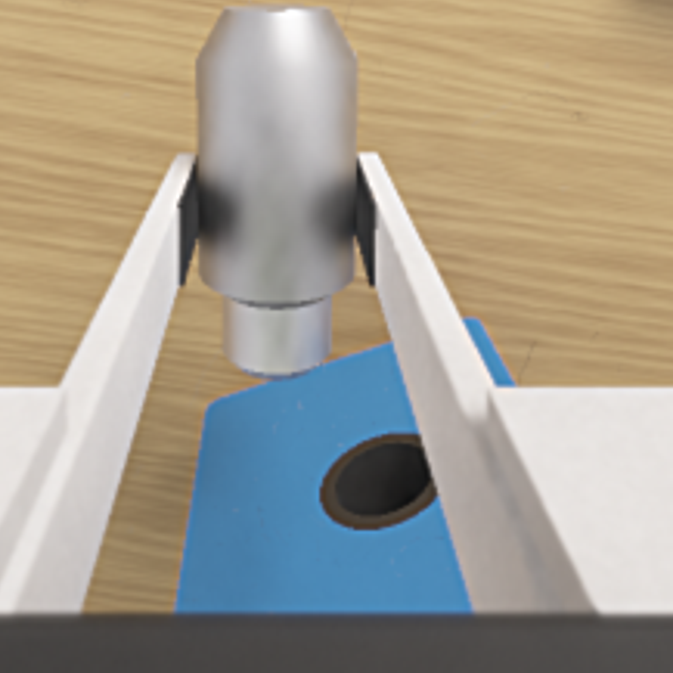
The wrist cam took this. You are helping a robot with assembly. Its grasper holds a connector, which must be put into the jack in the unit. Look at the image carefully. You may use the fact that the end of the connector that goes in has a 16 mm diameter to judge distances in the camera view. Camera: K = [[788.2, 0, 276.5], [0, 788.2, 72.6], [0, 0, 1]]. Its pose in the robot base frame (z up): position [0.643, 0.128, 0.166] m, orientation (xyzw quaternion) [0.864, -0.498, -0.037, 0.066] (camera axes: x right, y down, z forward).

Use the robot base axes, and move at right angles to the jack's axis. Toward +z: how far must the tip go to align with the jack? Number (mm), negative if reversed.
-7
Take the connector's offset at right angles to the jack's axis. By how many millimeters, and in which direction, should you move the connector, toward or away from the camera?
6 mm away from the camera
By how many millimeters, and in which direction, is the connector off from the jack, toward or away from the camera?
6 mm toward the camera
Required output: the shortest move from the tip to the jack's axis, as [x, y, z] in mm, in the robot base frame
[6.2, -5.3, -6.8]
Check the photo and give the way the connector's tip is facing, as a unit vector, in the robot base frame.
[-0.87, -0.50, 0.01]
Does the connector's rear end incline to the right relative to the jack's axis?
yes
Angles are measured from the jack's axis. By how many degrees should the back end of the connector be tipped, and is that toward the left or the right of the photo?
19°, toward the left.
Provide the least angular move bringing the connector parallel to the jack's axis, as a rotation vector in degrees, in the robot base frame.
[0, 0, 19]
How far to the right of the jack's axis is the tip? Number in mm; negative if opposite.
-9
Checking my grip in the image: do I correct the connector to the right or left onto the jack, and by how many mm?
Right, 9 mm
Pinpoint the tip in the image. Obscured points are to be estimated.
[277, 360]
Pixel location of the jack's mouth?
[383, 477]
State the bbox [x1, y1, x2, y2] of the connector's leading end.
[239, 342, 314, 380]
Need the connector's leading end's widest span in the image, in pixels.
76 px
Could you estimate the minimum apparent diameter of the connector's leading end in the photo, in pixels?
38 px
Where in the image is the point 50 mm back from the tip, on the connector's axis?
[277, 18]
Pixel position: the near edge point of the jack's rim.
[397, 511]
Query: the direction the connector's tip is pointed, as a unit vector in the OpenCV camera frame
[0.00, 0.99, 0.14]
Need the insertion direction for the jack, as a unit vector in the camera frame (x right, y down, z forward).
[0.33, 0.93, 0.14]
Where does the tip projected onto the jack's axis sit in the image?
[327, 321]
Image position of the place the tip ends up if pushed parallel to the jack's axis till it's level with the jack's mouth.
[338, 523]
